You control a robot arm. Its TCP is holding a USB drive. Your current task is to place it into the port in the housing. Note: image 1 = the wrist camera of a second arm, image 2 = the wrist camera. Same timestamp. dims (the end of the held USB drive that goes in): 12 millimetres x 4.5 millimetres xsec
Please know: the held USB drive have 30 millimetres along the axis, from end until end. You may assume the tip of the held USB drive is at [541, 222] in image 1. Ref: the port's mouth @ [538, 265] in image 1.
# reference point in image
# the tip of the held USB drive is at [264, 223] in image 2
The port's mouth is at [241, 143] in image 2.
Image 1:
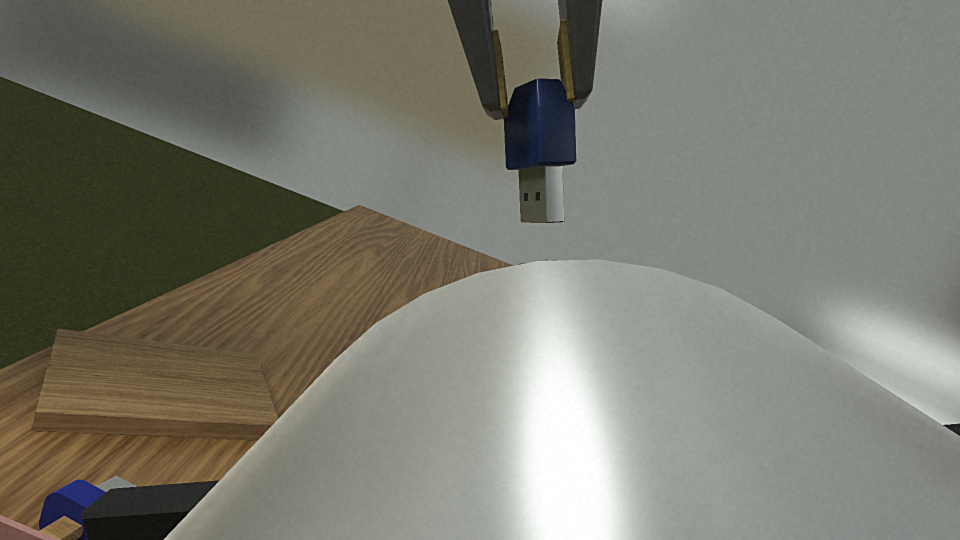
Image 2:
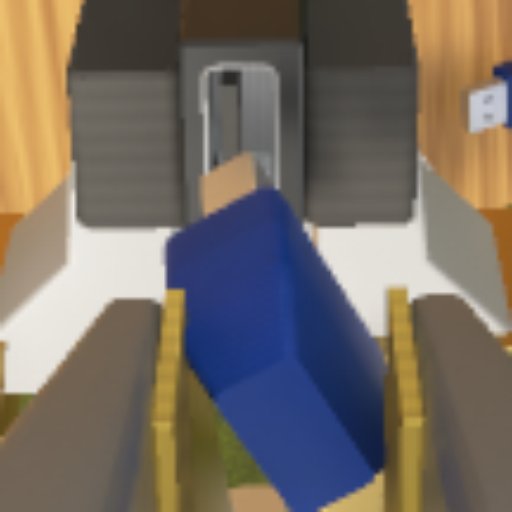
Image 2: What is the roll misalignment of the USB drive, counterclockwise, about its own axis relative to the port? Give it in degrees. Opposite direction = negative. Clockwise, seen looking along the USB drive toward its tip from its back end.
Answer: 28.8
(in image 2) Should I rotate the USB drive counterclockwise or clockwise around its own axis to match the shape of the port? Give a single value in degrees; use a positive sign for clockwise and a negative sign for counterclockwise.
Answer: 28.8
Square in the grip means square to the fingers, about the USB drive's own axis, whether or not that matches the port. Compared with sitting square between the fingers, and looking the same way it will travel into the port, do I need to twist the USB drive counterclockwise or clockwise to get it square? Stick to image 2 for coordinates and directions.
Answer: clockwise
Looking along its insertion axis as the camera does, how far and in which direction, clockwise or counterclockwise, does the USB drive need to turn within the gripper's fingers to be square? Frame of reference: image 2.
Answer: It needs to turn 28.8° clockwise in the fingers.
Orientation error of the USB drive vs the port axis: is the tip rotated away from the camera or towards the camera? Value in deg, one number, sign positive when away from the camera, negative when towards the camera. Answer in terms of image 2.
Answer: 0.0
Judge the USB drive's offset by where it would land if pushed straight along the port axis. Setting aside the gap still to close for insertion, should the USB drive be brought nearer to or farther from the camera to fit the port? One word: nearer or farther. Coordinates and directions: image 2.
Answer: nearer
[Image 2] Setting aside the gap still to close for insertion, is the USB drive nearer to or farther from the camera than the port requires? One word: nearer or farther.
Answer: farther
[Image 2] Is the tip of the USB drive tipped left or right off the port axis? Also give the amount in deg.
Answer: 4.0° left
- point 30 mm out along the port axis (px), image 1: [523, 131]
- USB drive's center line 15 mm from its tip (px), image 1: [539, 153]
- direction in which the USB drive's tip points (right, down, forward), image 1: [0.05, 0.99, 0.12]
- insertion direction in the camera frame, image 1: [0.12, 0.99, 0.11]
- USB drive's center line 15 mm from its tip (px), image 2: [278, 321]
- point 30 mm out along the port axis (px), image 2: [234, 330]
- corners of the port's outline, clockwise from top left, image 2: [206, 69], [273, 69], [275, 214], [210, 215]
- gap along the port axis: 9.8 mm
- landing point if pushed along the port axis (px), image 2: [264, 169]
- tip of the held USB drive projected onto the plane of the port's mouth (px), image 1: [546, 265]
